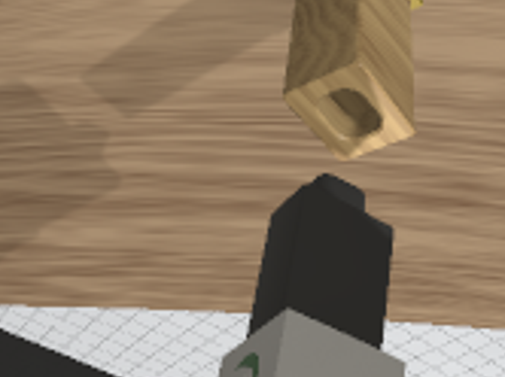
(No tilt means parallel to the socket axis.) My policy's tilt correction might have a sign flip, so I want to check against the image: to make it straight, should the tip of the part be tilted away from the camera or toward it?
The tip should be tilted away from the camera.
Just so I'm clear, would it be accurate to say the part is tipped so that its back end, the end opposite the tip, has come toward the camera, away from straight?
No
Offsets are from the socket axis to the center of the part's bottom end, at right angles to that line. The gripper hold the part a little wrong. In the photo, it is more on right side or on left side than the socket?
Left side
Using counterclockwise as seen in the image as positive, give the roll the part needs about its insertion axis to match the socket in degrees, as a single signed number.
-24
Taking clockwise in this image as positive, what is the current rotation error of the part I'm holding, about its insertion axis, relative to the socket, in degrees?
-24°
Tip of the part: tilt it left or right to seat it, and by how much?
Left by 3°
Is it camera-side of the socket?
No.
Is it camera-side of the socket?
No.
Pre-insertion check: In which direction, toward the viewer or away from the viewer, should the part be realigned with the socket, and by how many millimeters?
Toward the viewer, 10.7 mm
